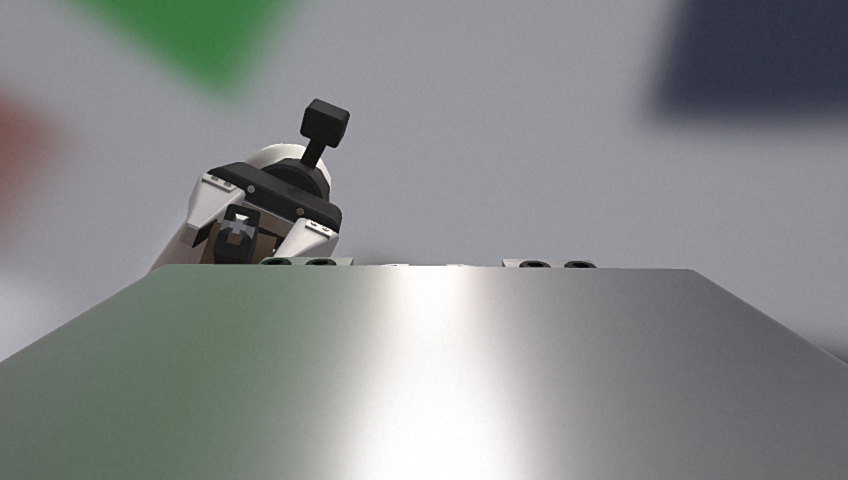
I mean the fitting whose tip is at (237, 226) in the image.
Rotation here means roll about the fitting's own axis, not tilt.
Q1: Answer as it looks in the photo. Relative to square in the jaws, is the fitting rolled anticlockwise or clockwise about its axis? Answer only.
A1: anticlockwise
